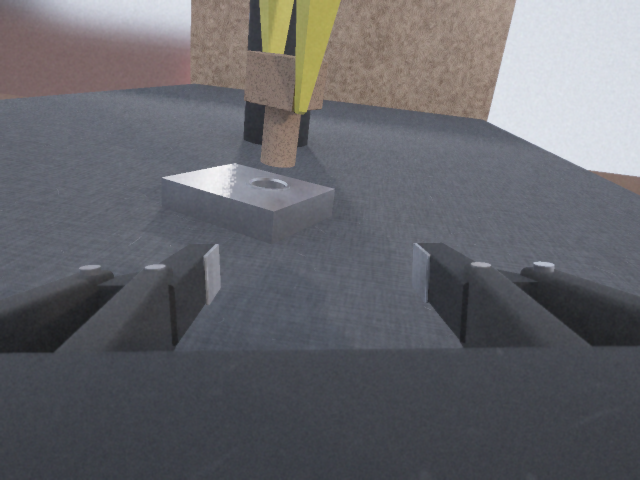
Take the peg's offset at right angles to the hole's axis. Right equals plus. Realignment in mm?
-4.9 mm
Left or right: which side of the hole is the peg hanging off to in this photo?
right
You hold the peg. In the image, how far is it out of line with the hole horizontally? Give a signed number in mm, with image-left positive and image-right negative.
-4.9 mm
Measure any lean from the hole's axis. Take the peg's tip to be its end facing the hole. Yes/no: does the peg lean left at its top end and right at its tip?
no
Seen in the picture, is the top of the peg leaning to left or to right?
right
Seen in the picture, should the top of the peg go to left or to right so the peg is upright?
left
